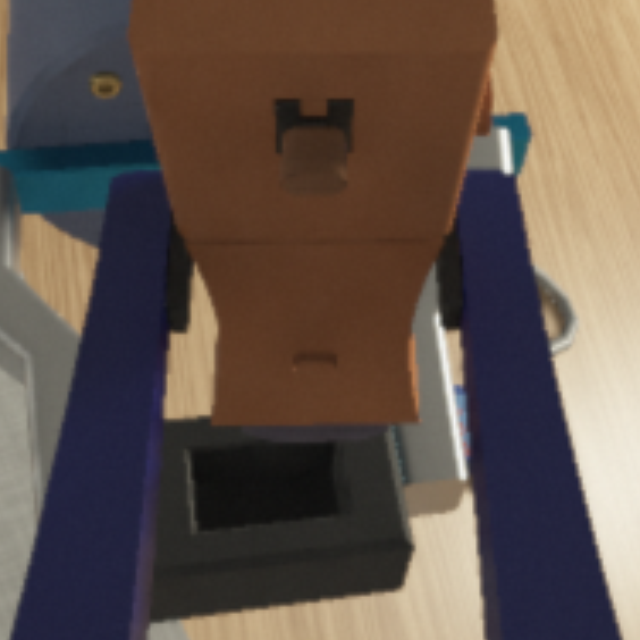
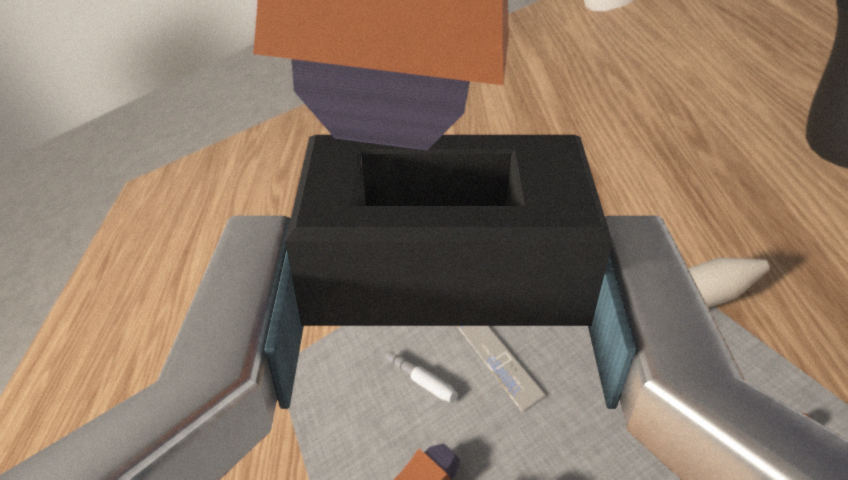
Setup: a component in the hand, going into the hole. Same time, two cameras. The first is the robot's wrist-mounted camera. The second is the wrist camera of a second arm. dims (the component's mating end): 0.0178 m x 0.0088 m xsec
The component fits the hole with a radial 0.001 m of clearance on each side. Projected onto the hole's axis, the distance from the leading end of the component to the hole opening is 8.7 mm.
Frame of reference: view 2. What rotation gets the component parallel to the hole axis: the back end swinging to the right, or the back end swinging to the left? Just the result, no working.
left

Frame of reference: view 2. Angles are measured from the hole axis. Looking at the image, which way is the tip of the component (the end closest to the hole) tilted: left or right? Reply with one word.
left

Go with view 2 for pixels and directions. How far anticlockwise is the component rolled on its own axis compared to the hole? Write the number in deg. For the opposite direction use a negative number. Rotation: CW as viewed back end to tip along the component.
-8

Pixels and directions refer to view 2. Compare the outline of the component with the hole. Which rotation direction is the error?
Clockwise

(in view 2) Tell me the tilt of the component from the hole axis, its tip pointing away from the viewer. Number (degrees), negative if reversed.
0

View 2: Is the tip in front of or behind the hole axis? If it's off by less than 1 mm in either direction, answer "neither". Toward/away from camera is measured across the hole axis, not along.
in front

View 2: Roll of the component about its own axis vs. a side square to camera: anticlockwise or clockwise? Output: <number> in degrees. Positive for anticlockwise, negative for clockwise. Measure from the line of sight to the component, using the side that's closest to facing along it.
-10
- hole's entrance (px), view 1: (268, 481)
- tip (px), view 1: (315, 422)
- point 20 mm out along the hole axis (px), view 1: (274, 408)
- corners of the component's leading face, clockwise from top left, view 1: (274, 404), (355, 403), (356, 441), (274, 442)
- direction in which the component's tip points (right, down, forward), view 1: [-0.01, 0.65, 0.76]
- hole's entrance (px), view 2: (437, 176)
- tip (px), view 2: (384, 131)
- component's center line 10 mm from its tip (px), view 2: (387, 50)
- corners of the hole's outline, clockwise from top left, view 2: (361, 151), (511, 151), (520, 203), (354, 203)
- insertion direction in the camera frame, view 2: [0.00, 0.75, 0.67]
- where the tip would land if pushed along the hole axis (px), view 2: (387, 191)
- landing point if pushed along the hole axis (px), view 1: (311, 453)

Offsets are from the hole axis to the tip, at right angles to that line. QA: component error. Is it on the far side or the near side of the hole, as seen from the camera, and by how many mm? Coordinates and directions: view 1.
Far side, 4.5 mm

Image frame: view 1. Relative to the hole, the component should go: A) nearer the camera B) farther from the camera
A
